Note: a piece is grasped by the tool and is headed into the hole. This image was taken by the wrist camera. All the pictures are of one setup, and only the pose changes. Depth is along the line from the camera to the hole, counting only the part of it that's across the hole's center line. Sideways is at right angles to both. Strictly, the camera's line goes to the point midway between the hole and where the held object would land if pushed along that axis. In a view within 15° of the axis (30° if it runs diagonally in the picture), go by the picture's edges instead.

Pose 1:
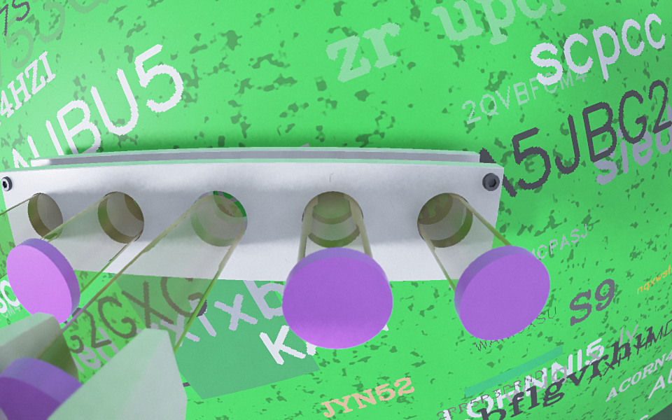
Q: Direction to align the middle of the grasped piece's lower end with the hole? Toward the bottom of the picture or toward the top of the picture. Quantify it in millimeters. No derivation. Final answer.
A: Up, 0.2 mm
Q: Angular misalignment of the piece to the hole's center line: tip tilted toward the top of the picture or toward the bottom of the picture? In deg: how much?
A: Down, 1°

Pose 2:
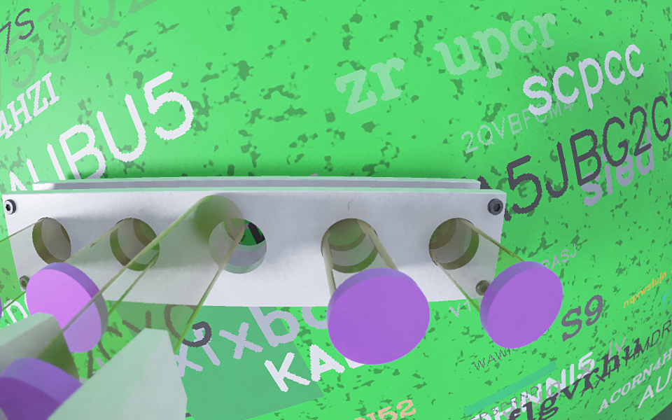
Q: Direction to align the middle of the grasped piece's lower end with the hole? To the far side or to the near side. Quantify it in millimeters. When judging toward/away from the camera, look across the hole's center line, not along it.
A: Far side, 5.0 mm
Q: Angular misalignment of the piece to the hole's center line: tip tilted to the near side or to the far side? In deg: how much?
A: Near side, 6°

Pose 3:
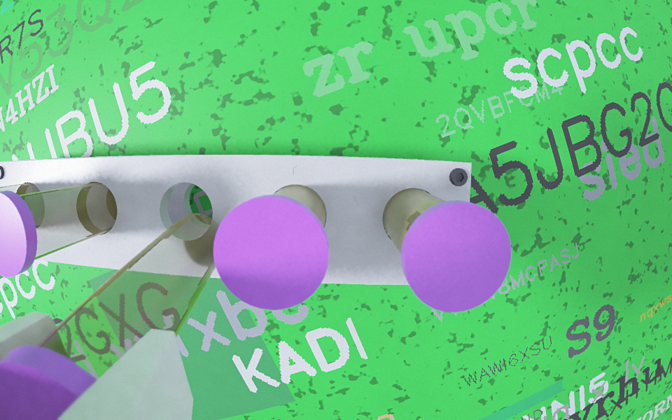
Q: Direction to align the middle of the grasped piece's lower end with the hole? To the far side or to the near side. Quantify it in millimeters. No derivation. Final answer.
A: Far side, 0.3 mm
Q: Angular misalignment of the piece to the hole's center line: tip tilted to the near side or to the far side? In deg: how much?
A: Far side, 3°

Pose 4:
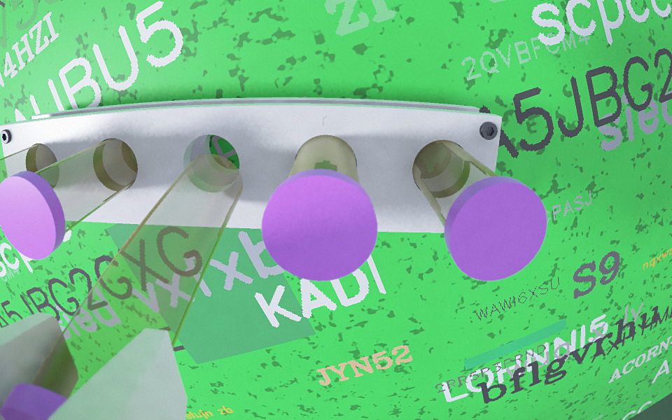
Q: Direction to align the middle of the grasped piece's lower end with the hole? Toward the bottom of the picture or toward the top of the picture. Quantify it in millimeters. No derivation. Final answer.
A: Up, 4.1 mm
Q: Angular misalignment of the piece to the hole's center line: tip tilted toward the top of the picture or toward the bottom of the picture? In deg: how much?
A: Up, 8°

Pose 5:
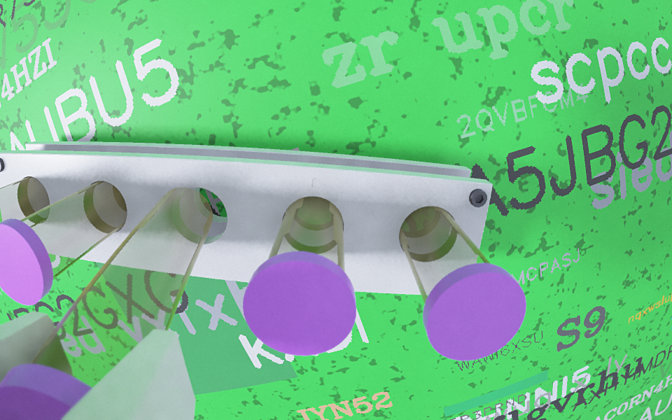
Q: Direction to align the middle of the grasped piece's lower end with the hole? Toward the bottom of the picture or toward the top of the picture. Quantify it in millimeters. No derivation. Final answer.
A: Down, 1.4 mm
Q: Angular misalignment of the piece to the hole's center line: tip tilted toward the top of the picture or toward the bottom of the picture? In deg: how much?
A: Up, 2°

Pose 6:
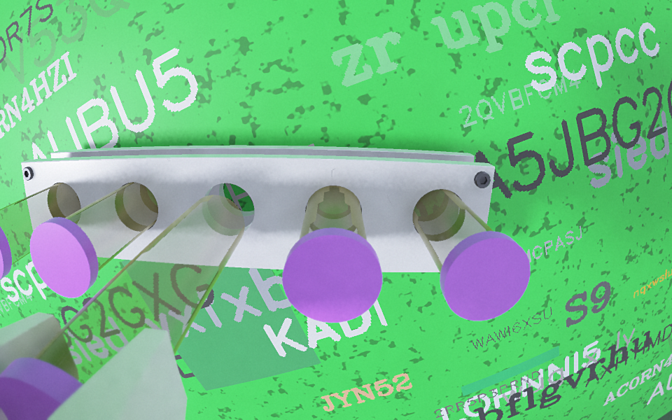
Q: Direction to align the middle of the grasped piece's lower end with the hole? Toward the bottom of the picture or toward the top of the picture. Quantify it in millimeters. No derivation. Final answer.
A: 0.0 mm
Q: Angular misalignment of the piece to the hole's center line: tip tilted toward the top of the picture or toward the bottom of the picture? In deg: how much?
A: 0°

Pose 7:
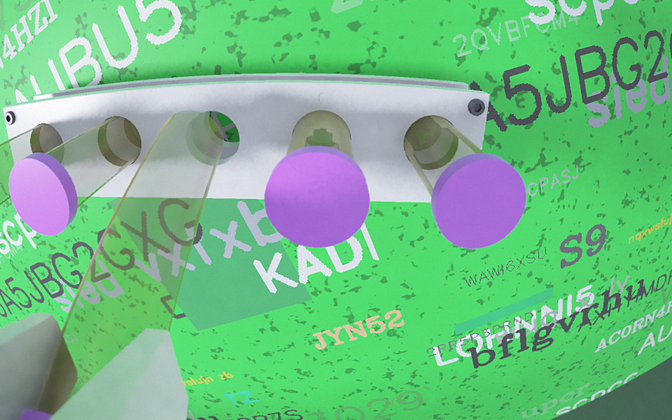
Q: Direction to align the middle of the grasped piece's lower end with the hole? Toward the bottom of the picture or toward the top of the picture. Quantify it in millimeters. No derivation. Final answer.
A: Down, 6.8 mm
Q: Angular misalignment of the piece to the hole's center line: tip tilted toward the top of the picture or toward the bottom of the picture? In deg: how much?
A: Up, 16°

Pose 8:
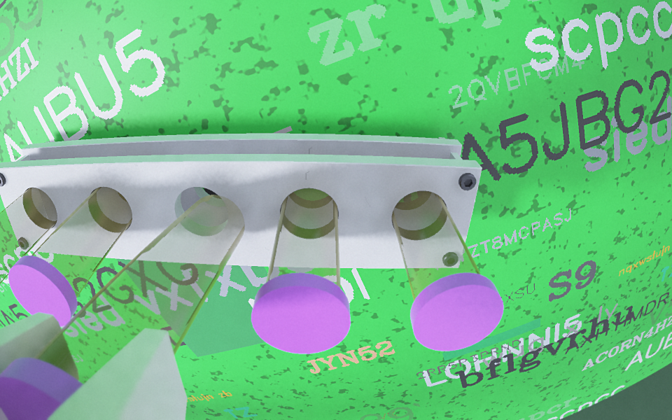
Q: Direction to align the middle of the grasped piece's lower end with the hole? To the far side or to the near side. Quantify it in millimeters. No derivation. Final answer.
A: Far side, 5.4 mm
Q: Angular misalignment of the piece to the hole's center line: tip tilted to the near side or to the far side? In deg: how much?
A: Far side, 9°
